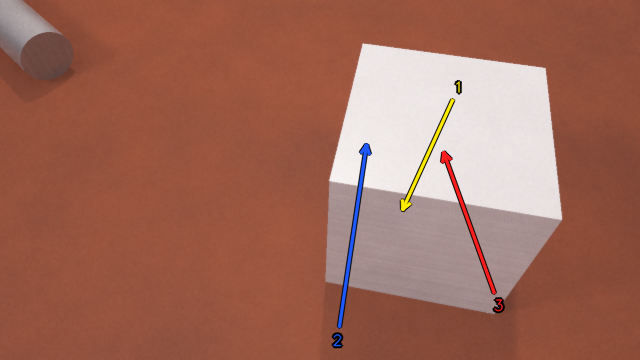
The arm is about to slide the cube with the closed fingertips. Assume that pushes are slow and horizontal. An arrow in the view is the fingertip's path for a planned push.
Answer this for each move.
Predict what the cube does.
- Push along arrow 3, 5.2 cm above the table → It slides along with almost no turn.
